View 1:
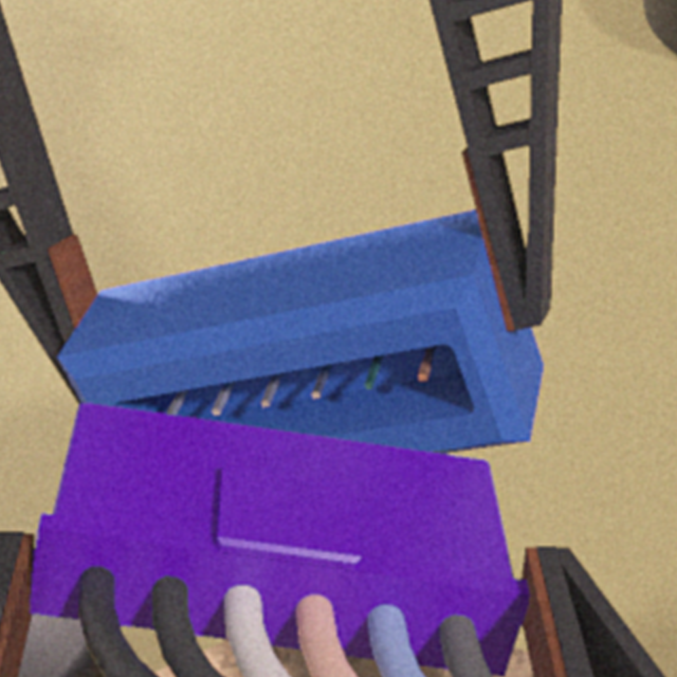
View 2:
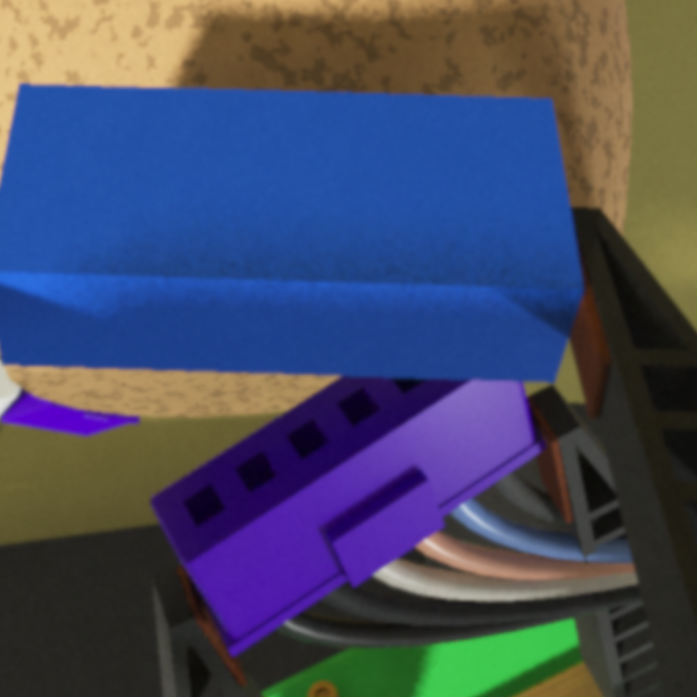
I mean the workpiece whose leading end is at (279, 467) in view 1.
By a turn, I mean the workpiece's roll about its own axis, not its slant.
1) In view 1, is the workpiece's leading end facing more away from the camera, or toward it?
away

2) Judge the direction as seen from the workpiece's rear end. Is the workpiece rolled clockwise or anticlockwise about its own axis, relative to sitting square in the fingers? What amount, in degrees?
clockwise, 8°

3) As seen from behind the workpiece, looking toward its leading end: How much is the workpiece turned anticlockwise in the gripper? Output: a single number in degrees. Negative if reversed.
-8

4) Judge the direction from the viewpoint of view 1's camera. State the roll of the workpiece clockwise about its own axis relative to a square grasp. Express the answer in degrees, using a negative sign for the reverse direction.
+8
